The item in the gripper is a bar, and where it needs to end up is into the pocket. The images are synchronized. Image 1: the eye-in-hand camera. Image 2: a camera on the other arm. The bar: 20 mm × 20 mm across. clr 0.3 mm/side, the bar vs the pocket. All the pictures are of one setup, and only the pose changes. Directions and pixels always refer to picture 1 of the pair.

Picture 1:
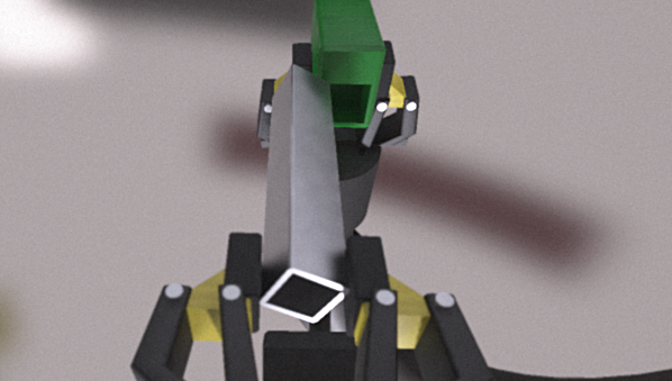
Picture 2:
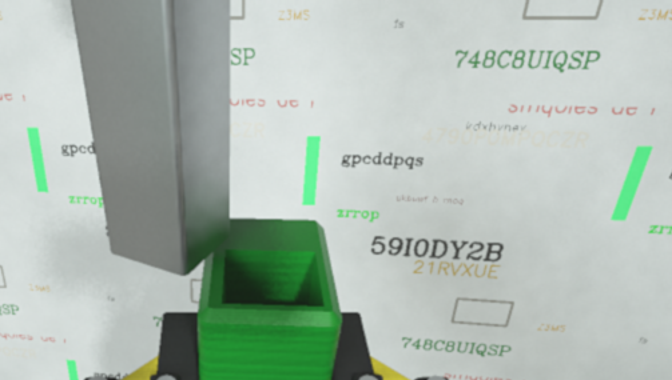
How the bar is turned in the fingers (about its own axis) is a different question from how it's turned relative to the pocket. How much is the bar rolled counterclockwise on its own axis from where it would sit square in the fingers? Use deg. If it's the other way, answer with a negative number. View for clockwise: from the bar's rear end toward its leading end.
-27

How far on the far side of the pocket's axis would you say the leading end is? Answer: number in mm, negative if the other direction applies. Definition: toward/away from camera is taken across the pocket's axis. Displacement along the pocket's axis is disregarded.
-11.8

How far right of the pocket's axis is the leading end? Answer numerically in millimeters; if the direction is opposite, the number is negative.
-20.3
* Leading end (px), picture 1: (300, 91)

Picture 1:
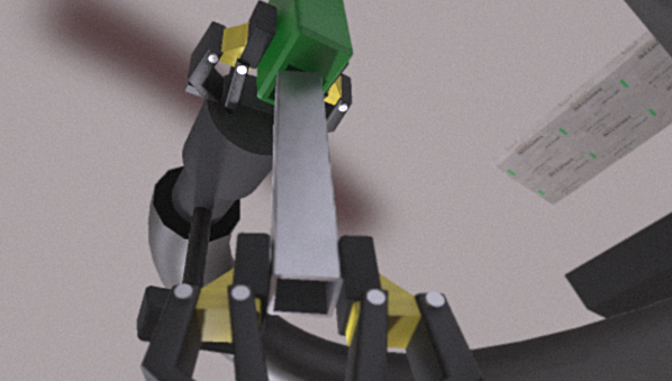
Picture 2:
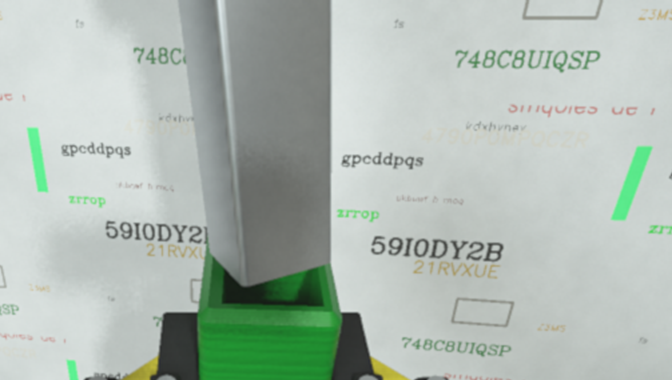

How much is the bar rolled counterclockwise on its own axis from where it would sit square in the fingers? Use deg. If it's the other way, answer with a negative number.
-3

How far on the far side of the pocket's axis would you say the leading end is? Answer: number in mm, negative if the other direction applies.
-1.7

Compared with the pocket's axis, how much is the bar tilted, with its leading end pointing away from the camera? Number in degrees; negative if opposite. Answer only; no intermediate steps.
10
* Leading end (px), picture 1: (297, 92)
